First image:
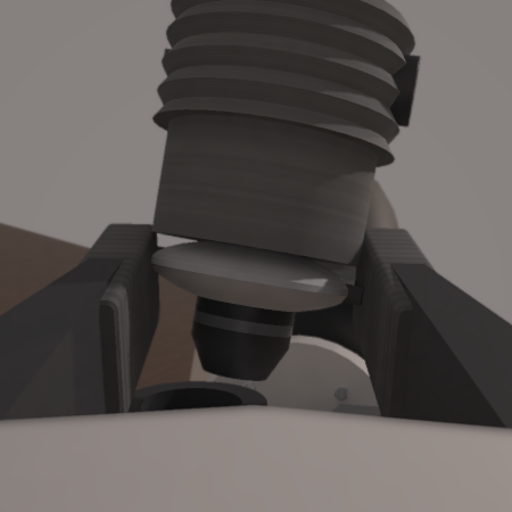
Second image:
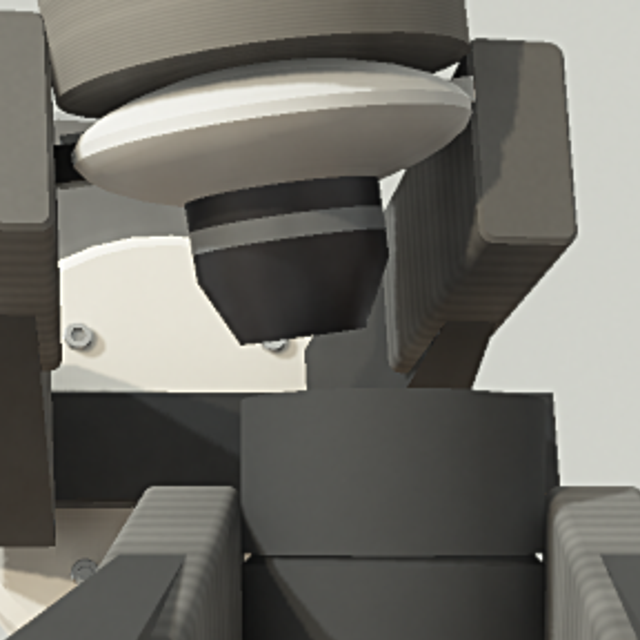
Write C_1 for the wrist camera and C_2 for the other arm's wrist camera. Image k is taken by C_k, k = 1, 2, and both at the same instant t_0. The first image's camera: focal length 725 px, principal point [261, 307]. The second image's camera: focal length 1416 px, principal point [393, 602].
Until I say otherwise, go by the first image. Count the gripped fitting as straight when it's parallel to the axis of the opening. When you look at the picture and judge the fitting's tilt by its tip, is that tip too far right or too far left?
The tip is too far left.
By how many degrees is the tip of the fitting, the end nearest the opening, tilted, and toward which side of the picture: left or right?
10° to the left
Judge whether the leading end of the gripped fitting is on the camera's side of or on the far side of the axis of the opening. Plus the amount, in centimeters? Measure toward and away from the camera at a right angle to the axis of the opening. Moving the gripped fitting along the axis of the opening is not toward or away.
Camera's side, 0.24 cm
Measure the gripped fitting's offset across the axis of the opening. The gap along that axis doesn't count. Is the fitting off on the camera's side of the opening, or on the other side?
the camera's side
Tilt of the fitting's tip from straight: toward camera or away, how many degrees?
Toward, 6°
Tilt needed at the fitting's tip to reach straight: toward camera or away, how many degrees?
Away, 6°
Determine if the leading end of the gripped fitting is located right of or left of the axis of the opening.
Right
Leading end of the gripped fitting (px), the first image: [234, 373]
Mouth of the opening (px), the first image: [190, 403]
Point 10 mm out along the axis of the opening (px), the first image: [189, 353]
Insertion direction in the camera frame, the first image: [0.00, 0.98, 0.18]
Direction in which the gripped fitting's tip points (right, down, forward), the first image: [-0.17, 0.98, 0.06]
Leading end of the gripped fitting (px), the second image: [303, 336]
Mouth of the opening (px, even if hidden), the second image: [393, 403]
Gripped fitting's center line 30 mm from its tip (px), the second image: [255, 13]
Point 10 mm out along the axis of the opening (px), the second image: [393, 300]
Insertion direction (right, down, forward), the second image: [0.00, 1.00, 0.05]
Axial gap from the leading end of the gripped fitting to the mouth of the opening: 0.65 cm
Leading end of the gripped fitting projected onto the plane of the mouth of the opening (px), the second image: [303, 403]
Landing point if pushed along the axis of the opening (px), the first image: [234, 406]
